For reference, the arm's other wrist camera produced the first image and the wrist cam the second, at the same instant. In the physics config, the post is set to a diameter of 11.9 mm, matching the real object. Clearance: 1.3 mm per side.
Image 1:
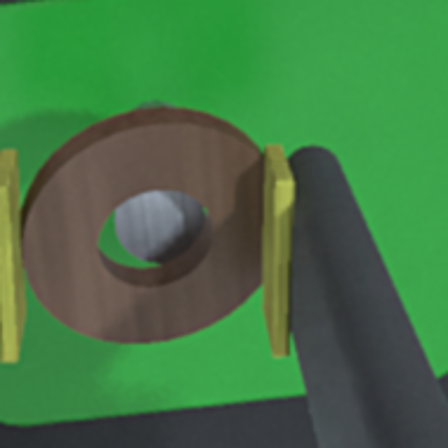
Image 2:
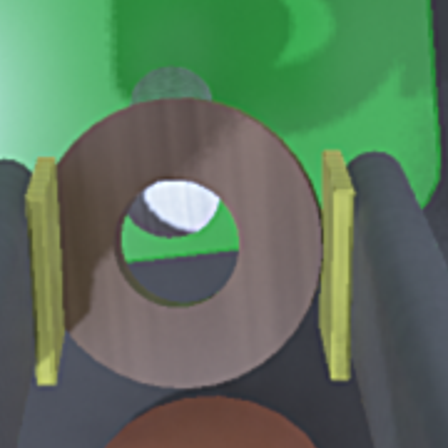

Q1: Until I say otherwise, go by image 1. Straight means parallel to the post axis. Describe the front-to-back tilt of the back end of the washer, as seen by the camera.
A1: Leaning away from the camera

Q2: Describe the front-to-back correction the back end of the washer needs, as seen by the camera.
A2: Leaning toward the camera

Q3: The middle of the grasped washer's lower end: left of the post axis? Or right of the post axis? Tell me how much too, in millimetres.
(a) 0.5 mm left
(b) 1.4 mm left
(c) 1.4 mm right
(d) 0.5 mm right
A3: b

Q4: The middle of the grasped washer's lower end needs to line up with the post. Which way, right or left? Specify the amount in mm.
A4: 1.4 mm right

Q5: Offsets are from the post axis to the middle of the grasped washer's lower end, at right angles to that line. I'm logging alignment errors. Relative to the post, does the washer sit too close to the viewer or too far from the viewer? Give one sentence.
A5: It sits too close to the viewer.

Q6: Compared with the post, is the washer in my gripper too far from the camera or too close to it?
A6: It's too close to the camera.

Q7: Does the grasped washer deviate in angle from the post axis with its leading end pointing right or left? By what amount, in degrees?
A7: 10 degrees left
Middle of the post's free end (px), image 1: (160, 221)
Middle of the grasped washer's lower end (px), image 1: (149, 220)
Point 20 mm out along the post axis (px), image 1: (163, 282)
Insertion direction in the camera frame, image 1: [0.00, -0.36, 0.93]
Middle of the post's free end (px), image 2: (169, 192)
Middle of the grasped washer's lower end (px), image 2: (182, 240)
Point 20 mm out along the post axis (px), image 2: (168, 253)
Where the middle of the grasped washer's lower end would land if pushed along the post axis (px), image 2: (182, 216)
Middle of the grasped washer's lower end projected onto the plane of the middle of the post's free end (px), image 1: (148, 199)

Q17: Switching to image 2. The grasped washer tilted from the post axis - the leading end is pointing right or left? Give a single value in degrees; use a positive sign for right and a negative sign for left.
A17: +11
